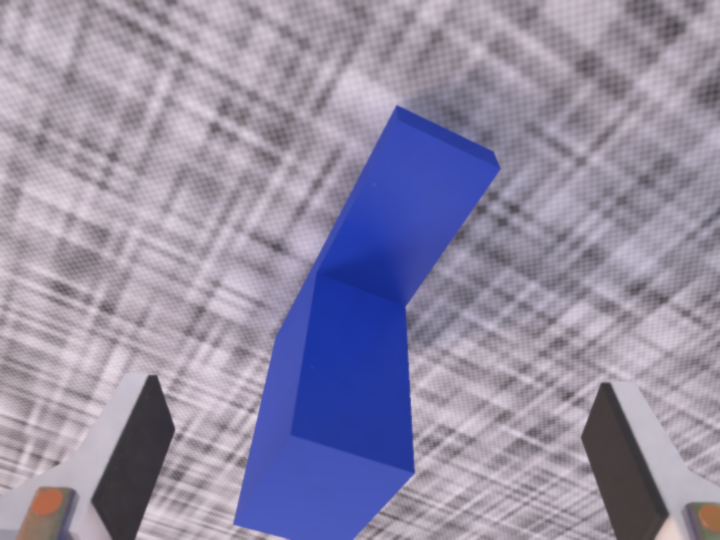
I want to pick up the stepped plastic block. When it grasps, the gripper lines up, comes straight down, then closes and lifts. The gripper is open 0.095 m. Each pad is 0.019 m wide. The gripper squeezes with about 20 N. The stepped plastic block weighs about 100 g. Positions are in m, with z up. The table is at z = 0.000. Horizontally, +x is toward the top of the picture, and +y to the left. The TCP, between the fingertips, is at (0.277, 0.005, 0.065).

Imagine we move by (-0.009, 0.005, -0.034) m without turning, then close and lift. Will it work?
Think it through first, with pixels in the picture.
Open fingertips: (194, 329) and (526, 333)
Their height above the table: 0.030 m
Way in: clear.
The fingers overlap it by 0.040 m from their tips.
Width at the pads: 0.035 m
Once gripped, the pads press on it about 15° from head-on.
Weight: about 100 g
Center of mass: (341, 361), 0.011 m horizontally from the middle of where it's gripped
The pads can hold that.
Answer: Yes
